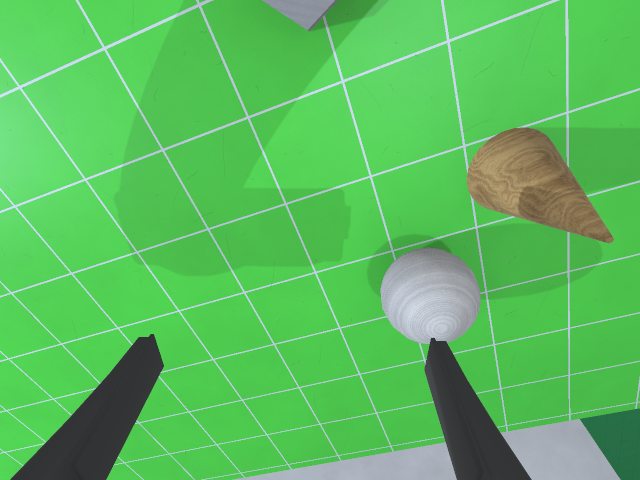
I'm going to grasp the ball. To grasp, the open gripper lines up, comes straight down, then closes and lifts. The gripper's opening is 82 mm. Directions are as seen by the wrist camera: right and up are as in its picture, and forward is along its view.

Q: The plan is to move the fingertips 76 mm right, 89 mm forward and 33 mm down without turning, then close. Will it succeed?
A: No.

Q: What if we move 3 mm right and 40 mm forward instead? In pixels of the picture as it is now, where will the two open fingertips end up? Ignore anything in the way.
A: [209, 320] and [403, 322]

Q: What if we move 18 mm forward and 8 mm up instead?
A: [182, 313] and [411, 316]

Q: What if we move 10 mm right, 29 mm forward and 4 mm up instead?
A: [218, 315] and [428, 317]

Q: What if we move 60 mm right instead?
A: [355, 350] and [625, 353]

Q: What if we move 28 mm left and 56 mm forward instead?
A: [155, 312] and [330, 314]

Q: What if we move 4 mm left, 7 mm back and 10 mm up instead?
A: [135, 322] and [421, 326]

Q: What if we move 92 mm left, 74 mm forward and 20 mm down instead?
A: [48, 342] and [204, 344]
